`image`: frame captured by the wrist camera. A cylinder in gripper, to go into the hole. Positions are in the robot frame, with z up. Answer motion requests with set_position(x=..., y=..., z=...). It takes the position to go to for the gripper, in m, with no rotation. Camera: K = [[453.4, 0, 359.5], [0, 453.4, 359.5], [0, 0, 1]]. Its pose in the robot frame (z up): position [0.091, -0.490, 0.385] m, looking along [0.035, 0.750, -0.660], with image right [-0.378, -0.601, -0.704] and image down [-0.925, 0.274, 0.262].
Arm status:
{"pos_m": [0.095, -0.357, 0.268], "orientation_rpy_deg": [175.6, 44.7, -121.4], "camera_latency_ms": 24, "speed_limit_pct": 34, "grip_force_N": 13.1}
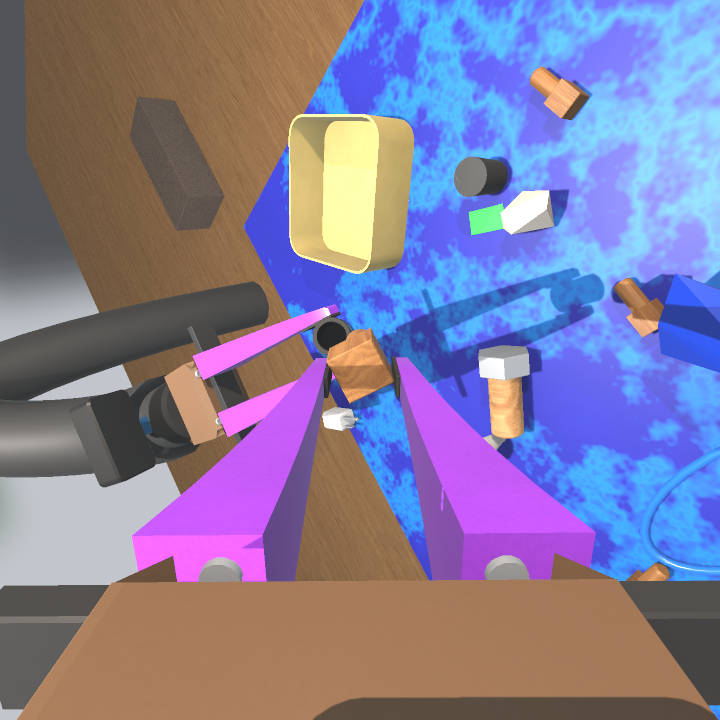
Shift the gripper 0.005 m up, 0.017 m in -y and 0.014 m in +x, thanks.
set_position(x=0.109, y=-0.374, z=0.273)
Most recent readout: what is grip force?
13.1 N
